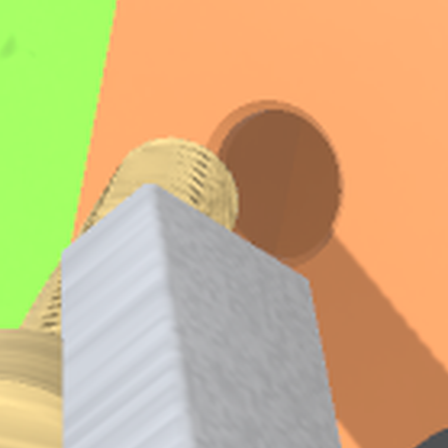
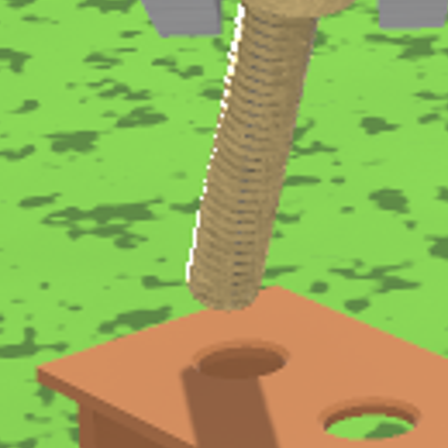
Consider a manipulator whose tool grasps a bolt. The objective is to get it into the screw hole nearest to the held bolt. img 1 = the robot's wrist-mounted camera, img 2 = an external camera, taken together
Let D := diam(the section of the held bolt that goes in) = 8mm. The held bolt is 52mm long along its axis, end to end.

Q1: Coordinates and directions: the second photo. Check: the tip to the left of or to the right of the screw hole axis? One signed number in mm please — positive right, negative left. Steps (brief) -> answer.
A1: Tip at [222, 285], screw hole at [240, 358]
Gap along the axis ≈ 8.0 mm
Pushed straight in, it lands at [226, 356]
Its miss has a component of 14.1 px left
Scale that way ≈ 9.54 px/mm
Offset = 14.1 / 9.54 = 1.5 mm
Answer: -1.5

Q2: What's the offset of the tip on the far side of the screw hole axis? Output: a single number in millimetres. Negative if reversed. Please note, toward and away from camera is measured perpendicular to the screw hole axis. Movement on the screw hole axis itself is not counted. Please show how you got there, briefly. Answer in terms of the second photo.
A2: The second photo: tip at [222, 285], screw hole at [240, 358]
The first photo: tip at [175, 199], screw hole at [270, 185]
Let g be the gap along the axis, d the offset away from the second photo's camera, and s the offset to the right in the second photo
s ≈ -1.5 mm
In the second photo it looks 7.7 mm out along the axis: 0.92 g + 0.39 d = 7.7
In the first photo it looks 0.0 mm across the axis (down is positive): -0.86 d - 0.51 s = 0.0
Solving: g = 8.0 mm, d = 0.9 mm
Answer: 0.9

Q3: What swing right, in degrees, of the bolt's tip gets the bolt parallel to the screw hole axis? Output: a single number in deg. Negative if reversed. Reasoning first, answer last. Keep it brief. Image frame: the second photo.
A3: Tip at [222, 285]
30 mm back along its center line: [266, 77]
If it were straight, that would be at [206, 11]
The difference has a component of 54.8 px right
At about 10.01 px/mm, that's 54.8 / 10.01 = 5.5 mm
Its tail end leans asin(5.5 / 30) = 11° that way, so its tip points left
Answer: 11

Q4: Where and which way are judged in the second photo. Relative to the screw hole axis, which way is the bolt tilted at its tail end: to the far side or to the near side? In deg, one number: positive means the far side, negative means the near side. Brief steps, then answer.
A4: If it were straight, the bolt would be seen about 68° from end-on
It's seen about 44° from end-on
Its tail end leans 68 - 44 = 24° to the near side, so its tip points to the far side
Answer: -24
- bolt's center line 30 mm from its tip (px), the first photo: [82, 372]
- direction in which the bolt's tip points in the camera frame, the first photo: [0.19, -0.24, 0.95]
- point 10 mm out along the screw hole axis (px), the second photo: [235, 270]
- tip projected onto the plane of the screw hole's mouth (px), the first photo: [247, 188]

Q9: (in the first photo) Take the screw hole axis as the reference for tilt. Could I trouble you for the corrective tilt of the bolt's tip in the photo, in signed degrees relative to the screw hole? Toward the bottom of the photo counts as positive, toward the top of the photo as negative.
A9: +15°
